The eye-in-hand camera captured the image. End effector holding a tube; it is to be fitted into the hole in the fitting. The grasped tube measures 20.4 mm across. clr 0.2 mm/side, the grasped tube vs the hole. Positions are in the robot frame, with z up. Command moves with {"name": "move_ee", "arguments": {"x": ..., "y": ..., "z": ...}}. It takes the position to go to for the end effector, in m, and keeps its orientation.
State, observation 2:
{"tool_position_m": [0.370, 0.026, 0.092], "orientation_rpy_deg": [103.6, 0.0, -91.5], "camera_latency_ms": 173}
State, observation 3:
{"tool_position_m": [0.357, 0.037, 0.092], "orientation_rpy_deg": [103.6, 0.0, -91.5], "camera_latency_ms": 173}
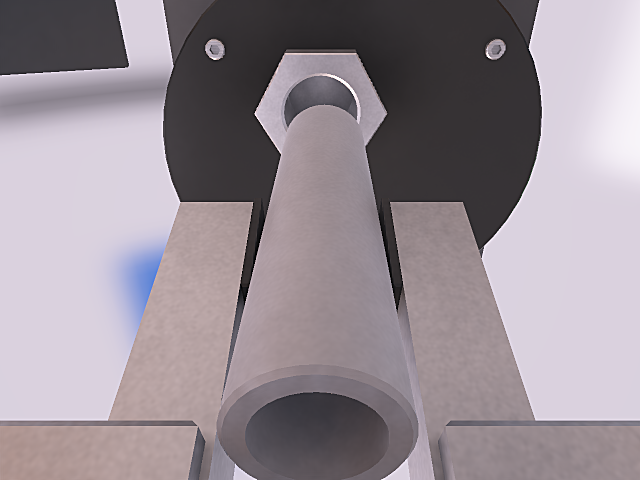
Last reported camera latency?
173 ms
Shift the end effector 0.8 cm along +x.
{"name": "move_ee", "arguments": {"x": 0.365, "y": 0.037, "z": 0.092}}
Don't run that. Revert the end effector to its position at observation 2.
{"name": "move_ee", "arguments": {"x": 0.370, "y": 0.026, "z": 0.092}}
